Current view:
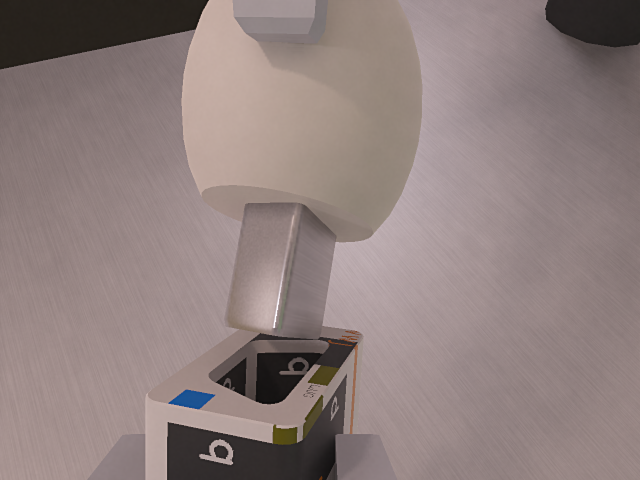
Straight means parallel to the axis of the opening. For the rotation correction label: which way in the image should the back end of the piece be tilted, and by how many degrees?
Left, 8°

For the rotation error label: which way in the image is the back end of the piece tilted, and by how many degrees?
Right, 8°

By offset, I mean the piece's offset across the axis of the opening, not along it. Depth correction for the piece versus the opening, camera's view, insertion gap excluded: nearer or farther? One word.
nearer

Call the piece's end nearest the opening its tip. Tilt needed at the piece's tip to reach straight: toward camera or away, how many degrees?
Away, 17°

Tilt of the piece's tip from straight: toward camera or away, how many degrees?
Toward, 17°
